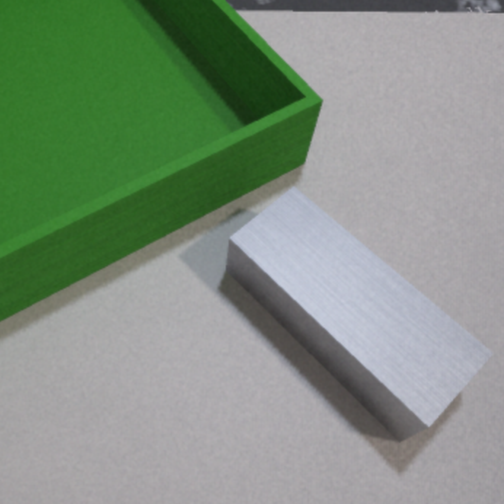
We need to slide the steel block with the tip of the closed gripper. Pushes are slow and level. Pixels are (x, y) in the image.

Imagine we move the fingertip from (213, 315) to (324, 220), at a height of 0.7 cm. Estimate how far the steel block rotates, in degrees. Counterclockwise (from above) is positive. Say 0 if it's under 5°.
-54
